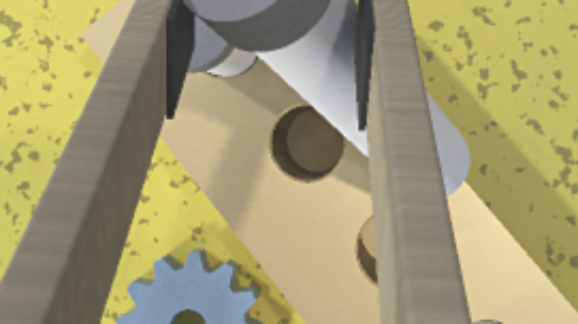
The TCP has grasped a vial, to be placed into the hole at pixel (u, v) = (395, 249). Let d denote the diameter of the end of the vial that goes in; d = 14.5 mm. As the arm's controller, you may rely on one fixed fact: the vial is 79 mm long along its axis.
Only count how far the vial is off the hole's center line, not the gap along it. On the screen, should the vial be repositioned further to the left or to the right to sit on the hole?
It should be repositioned further to the left.
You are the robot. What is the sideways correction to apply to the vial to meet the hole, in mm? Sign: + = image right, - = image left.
-7 mm
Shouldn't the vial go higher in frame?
No
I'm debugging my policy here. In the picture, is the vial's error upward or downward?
Upward
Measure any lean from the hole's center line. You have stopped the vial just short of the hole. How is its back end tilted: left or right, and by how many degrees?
Left, 19.0°
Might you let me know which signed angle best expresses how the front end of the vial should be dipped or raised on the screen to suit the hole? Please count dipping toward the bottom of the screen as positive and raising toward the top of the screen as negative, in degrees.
-19.6°
